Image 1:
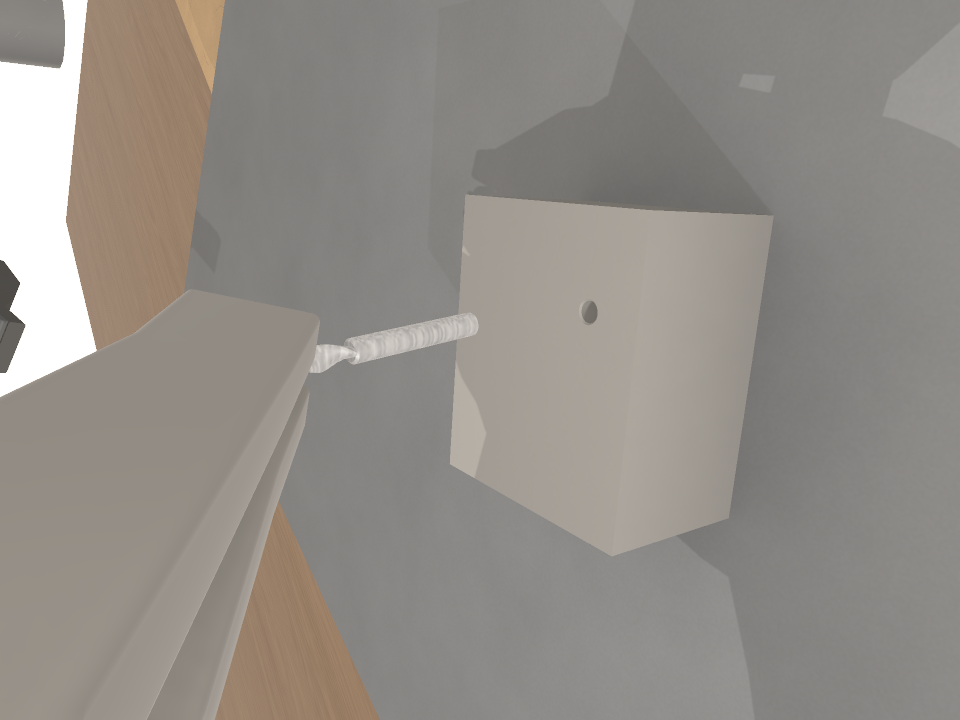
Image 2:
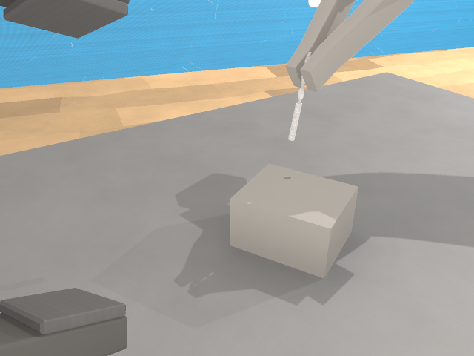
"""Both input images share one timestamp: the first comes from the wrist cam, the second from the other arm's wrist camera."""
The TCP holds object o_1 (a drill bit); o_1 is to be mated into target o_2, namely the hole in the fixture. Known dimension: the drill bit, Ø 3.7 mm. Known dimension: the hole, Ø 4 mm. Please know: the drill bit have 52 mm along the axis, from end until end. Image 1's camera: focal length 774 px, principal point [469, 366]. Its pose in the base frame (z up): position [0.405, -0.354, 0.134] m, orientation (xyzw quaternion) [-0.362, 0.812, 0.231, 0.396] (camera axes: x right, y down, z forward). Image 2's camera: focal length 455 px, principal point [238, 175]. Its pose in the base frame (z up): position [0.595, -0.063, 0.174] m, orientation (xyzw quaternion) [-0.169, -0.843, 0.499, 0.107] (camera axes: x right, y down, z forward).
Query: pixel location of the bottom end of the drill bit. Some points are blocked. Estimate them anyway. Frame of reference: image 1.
[471, 323]
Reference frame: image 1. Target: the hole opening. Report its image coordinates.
[588, 312]
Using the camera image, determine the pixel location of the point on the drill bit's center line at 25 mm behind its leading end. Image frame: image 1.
[338, 354]
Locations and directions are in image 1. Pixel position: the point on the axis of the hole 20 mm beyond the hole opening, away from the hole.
[498, 317]
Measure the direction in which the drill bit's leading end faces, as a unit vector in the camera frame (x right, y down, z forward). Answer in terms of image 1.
[0.72, -0.20, 0.66]
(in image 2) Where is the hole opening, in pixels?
[287, 177]
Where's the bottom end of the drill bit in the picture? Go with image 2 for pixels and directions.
[291, 140]
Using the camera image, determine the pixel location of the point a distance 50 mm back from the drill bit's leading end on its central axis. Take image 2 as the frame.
[309, 55]
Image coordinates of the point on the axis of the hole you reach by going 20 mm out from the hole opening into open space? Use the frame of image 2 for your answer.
[289, 148]
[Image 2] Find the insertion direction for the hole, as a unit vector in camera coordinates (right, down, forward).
[-0.01, 0.88, 0.48]
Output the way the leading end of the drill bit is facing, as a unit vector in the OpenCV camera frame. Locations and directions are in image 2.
[-0.16, 0.90, 0.40]
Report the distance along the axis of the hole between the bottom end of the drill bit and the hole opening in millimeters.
25 mm
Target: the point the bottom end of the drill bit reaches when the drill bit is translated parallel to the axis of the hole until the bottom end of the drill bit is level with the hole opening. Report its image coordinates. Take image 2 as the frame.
[288, 177]
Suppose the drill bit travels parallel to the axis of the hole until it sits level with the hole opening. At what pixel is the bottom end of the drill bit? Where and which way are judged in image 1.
[589, 315]
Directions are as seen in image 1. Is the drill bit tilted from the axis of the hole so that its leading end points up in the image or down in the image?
Up
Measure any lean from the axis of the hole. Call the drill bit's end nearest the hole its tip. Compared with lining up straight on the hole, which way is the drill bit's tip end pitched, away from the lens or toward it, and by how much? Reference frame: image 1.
Away from the lens, 7°
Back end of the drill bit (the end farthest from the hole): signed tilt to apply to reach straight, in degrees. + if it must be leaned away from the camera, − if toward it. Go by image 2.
-6°
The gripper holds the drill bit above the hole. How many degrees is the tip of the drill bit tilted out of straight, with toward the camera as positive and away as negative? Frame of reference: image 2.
+6°
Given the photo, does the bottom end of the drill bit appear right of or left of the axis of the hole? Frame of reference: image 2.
Right
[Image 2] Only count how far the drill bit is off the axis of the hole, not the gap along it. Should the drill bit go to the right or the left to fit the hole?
It should go to the left.
